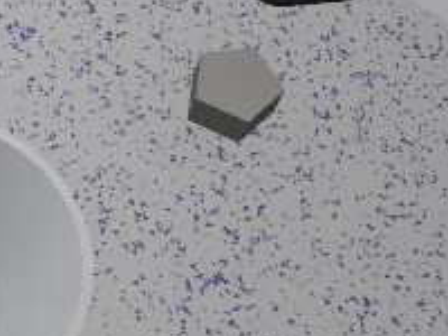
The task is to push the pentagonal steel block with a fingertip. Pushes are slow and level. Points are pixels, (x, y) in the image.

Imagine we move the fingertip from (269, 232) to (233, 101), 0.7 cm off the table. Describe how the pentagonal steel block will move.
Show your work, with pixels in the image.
In the image, it goes mostly up.
The center of mass is at (232, 92).
The push's line passes through the center of mass.
Pushing up, through the center of mass, slides it with almost no turn.
Answer: It slides along with almost no turn.
